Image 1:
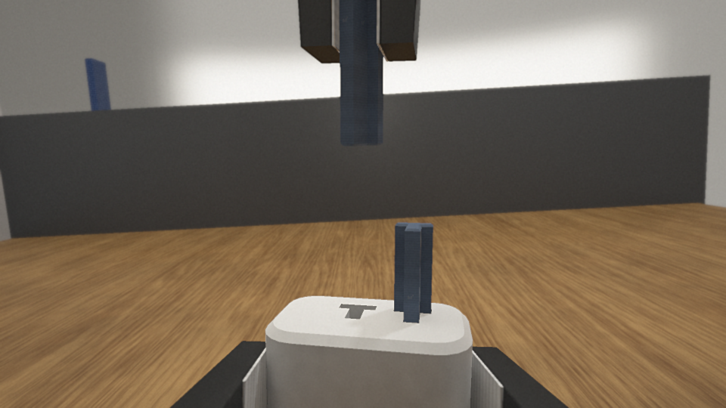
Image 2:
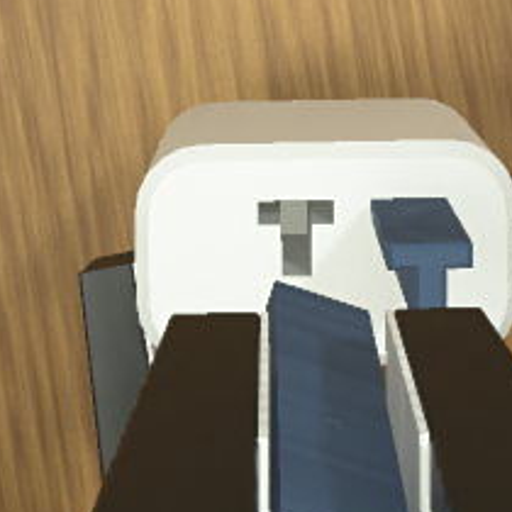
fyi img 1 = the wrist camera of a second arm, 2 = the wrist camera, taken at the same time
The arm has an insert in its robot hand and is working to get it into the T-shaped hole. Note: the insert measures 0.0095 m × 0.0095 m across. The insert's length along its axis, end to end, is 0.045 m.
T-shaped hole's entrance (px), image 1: [355, 311]
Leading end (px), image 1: [357, 145]
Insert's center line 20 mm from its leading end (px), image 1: [356, 61]
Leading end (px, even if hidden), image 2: [305, 339]
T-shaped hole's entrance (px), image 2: [296, 238]
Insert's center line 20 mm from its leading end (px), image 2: [313, 432]
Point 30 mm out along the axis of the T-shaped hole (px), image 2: [301, 309]
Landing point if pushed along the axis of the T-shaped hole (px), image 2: [297, 231]
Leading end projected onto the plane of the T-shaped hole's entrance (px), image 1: [356, 310]
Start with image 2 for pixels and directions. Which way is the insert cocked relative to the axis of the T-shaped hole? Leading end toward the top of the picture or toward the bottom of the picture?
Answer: Up
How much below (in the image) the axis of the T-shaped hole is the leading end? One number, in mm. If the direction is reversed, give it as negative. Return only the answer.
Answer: -0.9
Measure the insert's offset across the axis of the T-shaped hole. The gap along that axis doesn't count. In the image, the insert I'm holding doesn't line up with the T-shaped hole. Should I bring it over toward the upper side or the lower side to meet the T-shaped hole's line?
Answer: lower
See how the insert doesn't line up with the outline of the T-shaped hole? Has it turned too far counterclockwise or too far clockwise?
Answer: clockwise
